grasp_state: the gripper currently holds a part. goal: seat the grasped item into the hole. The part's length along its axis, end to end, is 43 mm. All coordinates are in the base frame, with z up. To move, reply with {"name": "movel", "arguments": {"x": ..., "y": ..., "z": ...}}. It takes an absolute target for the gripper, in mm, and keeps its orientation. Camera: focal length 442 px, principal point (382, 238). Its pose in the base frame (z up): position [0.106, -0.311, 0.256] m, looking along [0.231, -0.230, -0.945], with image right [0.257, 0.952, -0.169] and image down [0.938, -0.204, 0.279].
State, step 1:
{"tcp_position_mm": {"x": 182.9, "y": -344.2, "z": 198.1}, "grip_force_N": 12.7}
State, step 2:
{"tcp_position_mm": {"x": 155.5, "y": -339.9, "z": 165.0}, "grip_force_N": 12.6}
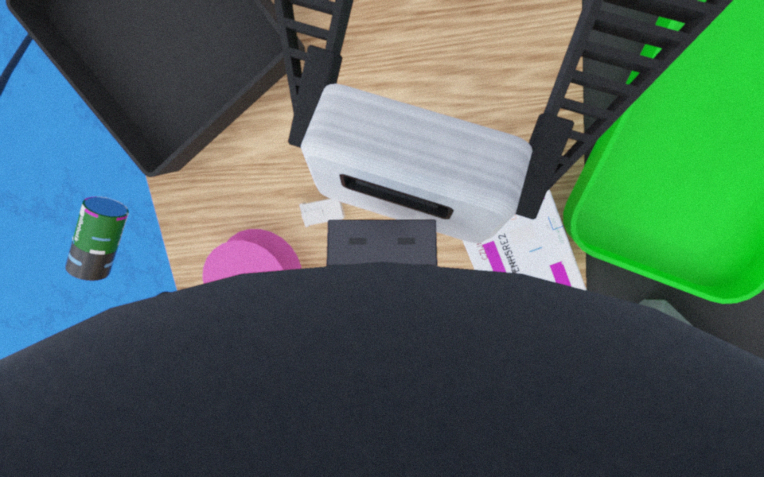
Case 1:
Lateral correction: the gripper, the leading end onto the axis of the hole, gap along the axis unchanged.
{"name": "movel", "arguments": {"x": 154.9, "y": -338.1, "z": 167.3}}
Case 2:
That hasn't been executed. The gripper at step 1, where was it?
{"x": 182.9, "y": -344.2, "z": 198.1}
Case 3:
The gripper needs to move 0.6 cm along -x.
{"name": "movel", "arguments": {"x": 149.5, "y": -339.9, "z": 165.0}}
